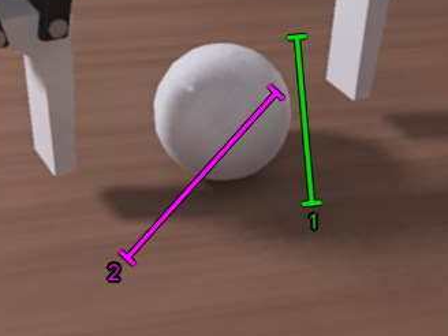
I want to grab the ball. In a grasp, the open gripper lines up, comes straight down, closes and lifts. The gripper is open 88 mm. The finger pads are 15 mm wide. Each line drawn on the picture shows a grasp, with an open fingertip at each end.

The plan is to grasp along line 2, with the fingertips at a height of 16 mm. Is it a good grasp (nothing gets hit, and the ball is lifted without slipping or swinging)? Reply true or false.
true
